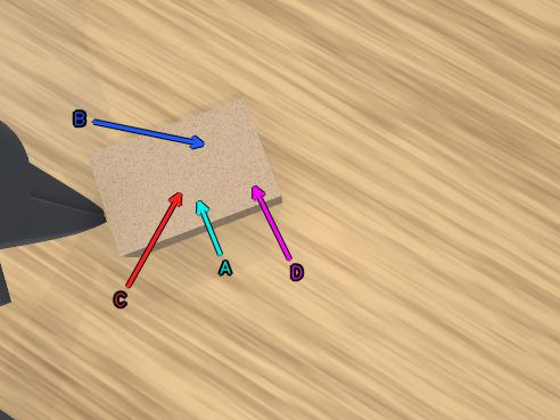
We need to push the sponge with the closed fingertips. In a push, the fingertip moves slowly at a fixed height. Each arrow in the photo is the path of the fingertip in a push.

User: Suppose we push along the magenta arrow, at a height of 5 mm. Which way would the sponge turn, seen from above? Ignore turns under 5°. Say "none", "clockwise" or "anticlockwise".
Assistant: anticlockwise
